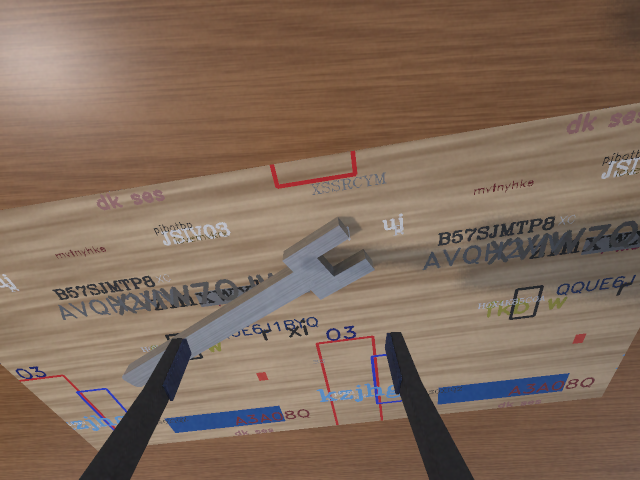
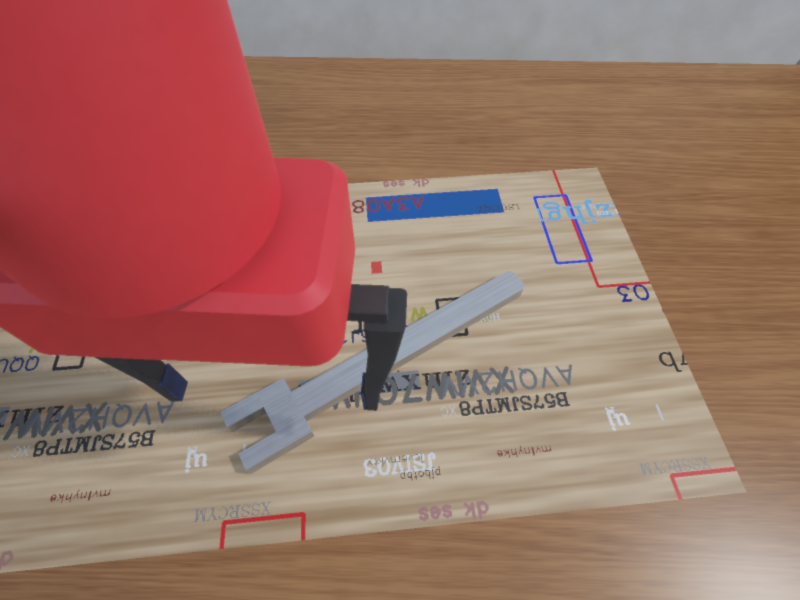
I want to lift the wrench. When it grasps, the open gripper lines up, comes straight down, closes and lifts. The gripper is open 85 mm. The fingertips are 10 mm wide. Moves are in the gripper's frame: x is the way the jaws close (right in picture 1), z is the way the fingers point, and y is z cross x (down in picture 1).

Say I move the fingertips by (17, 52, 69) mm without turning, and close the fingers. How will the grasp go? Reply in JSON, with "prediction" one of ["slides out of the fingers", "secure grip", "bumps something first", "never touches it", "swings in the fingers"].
{"prediction": "bumps something first"}

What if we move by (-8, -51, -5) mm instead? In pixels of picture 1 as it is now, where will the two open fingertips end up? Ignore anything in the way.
(123, 255) and (378, 248)

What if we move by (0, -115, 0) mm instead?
(72, 23) and (429, 15)

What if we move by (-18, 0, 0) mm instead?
(147, 346) and (343, 341)

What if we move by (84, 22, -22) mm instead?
(389, 420) and (594, 414)

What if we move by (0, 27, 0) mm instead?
(202, 382) and (380, 377)

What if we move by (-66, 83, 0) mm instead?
(107, 445) and (256, 441)
